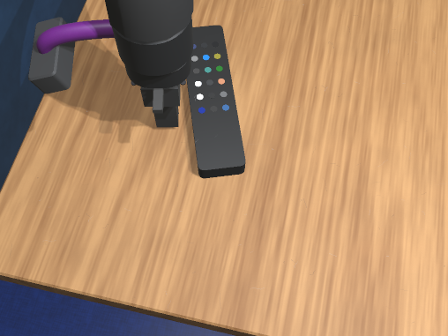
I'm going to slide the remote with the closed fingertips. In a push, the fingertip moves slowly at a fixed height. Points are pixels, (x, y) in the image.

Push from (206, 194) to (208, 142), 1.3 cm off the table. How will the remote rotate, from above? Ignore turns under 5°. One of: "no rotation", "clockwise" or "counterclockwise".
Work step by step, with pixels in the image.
In the image, it goes mostly up.
The center of mass is at (211, 97).
The push's line passes through the center of mass.
Pushing up, through the center of mass, slides it with almost no turn.
Answer: no rotation
